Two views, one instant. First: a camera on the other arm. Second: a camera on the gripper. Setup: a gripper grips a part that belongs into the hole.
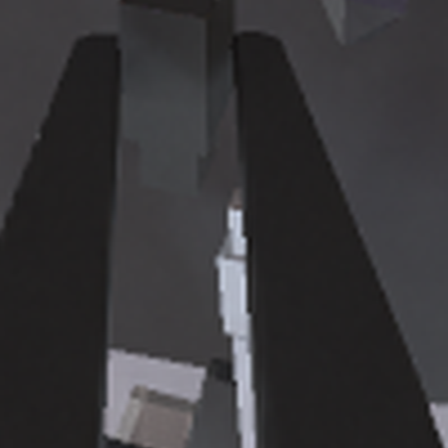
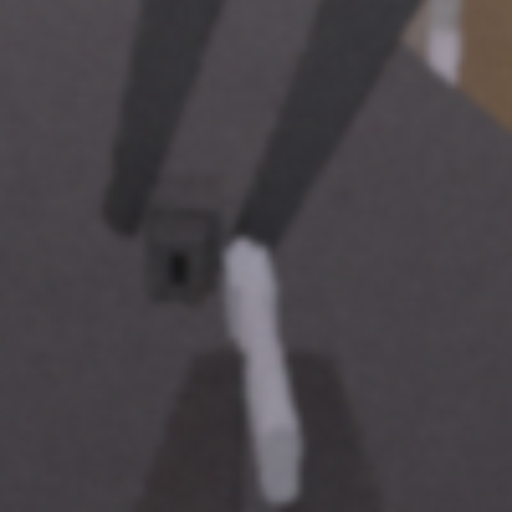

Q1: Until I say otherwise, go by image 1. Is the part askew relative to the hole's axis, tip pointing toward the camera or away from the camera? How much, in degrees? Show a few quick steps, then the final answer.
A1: Tip at (239, 198)
10 mm back along its center line: (243, 247)
If it were straight, that would be at (238, 246)
The difference has a component of 1.3 px toward the camera
At about 5.32 px/mm, that's 1.3 / 5.32 = 0.2 mm
Its back end leans asin(0.2 / 10) = 1° that way, so its tip points away from the camera
Answer: away, 1°
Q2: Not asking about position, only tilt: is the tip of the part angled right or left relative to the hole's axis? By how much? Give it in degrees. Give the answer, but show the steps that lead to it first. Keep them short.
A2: Tip at (239, 198)
10 mm back along its center line: (243, 247)
If it were straight, that would be at (238, 246)
The difference has a component of 5.0 px right
At about 7.22 px/mm, that's 5.0 / 7.22 = 0.7 mm
Its back end leans asin(0.7 / 10) = 4° that way, so its tip points left
Answer: left, 4°
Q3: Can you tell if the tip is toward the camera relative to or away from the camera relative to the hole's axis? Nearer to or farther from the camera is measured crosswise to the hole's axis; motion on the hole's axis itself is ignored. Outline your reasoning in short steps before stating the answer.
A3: Image 1: tip at (239, 198), hole at (181, 167)
Image 2: tip at (241, 255), hole at (177, 270)
Let g be the gap along the axis, d the offset away from image 1's camera, and s the offset to the right in image 1
s ≈ 8.0 mm
In image 1 it looks 4.4 mm out along the axis: 0.7 g - 0.71 d + 0.02 s = 4.4
In image 2 it looks -4.2 mm out along the axis: 0.29 g + 0.95 d + 0.09 s = -4.2
Solving: g = 0.6 mm, d = -5.4 mm
Answer: toward
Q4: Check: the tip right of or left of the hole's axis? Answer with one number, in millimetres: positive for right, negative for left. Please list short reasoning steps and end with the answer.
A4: Tip at (239, 198), hole at (181, 167)
Gap along the axis ≈ 0.5 mm
Pushed straight in, it lands at (239, 196)
Its miss has a component of 59.2 px right
Scale that way ≈ 7.43 px/mm
Offset = 59.2 / 7.43 = 8.0 mm
Answer: 8.0
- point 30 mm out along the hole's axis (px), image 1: (182, 300)
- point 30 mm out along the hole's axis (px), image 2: (160, 339)
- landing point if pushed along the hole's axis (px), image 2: (241, 254)
